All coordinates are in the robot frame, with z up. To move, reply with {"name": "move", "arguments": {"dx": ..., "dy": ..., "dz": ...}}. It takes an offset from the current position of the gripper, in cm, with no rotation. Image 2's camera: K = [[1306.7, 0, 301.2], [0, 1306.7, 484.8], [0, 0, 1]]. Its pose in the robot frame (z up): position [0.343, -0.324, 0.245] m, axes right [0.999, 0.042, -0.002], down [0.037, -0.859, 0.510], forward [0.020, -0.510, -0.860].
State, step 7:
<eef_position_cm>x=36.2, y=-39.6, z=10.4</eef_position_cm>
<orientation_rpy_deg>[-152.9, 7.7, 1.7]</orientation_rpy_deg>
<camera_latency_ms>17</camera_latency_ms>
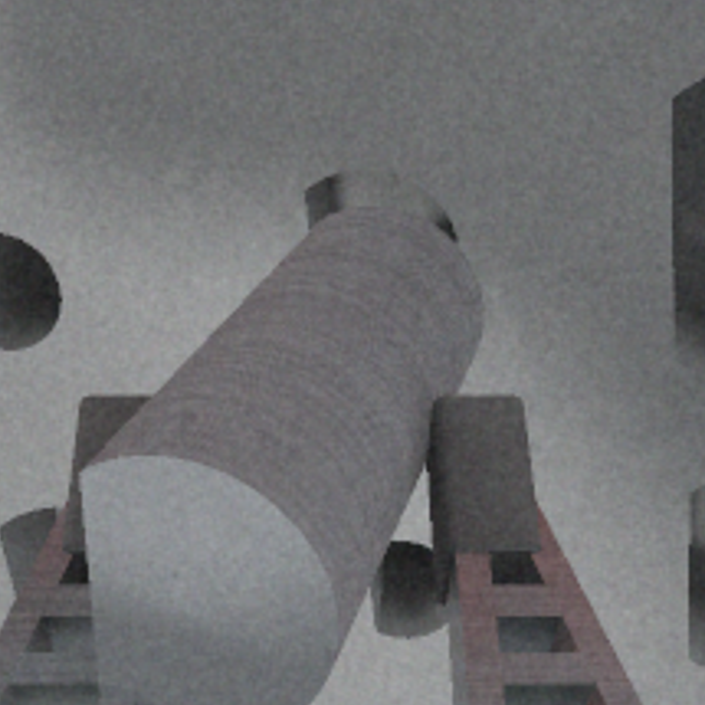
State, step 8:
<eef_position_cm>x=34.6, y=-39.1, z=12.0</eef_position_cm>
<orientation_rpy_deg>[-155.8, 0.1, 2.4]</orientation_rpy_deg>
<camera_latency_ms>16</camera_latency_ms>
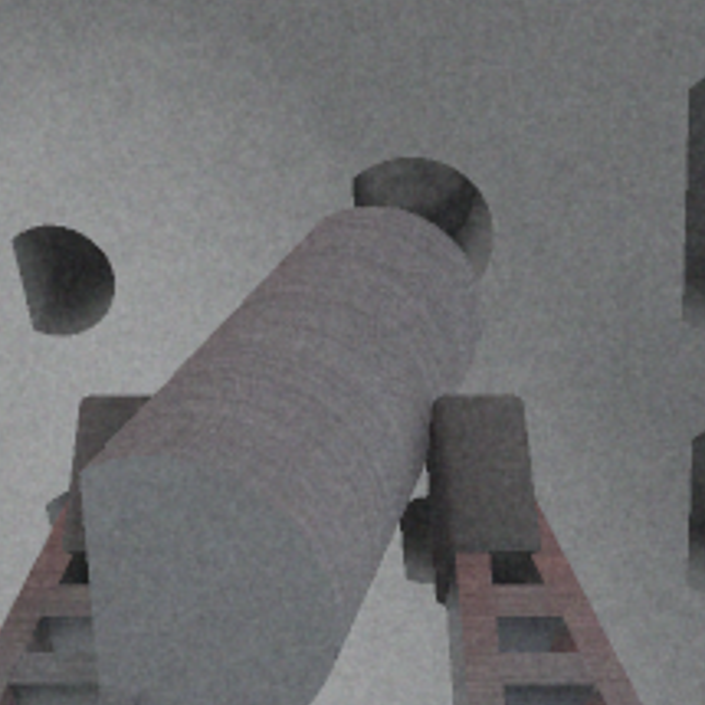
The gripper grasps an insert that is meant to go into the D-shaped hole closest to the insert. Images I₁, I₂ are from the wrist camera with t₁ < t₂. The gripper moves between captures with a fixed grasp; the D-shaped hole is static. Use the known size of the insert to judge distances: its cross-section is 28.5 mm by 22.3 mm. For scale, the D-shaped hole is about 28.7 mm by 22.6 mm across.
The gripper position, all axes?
x=34.6, y=-39.1, z=12.0
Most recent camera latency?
16 ms
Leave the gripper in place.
{"name": "move", "arguments": {"dx": 0.0, "dy": 0.0, "dz": 0.0}}
